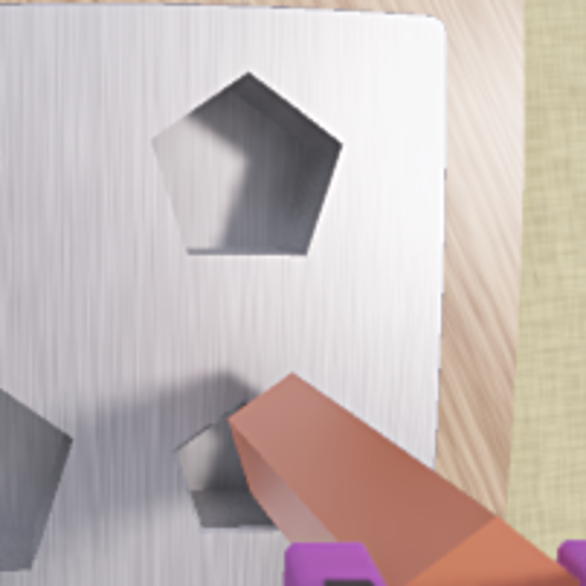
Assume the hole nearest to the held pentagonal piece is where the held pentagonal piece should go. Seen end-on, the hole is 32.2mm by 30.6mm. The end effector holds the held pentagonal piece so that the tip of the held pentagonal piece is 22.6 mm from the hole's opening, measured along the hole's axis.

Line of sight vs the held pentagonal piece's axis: 18 deg
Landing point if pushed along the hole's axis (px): [272, 418]

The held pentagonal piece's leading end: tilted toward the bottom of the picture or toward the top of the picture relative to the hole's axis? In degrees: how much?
Up, 1 deg
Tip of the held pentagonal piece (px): [290, 438]

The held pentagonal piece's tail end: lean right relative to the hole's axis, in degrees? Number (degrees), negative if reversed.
2

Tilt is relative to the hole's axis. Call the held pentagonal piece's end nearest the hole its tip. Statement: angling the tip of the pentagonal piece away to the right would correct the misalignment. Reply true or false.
true

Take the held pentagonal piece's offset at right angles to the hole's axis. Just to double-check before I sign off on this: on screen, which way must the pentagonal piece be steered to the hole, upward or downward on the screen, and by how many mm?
Downward, 13.1 mm

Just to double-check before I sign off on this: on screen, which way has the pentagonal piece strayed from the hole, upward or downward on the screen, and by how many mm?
Upward, 13.1 mm
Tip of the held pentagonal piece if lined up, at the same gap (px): [260, 496]
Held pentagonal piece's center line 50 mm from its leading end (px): [354, 498]
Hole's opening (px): [244, 472]
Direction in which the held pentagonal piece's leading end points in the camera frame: [-0.10, -0.24, 0.97]
